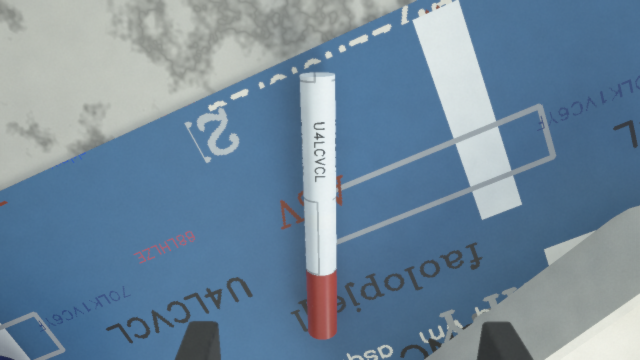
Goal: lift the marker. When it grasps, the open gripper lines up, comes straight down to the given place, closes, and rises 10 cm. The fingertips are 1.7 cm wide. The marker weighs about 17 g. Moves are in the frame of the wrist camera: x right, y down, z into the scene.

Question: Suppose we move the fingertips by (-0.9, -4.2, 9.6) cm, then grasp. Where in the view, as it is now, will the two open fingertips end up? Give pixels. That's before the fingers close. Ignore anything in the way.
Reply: (244, 195) and (394, 195)

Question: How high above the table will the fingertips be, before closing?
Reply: 0.8 cm

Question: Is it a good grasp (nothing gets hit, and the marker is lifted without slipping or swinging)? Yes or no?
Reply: Yes

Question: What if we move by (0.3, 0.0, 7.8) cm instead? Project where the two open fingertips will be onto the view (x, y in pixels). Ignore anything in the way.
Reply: (264, 287) and (427, 287)
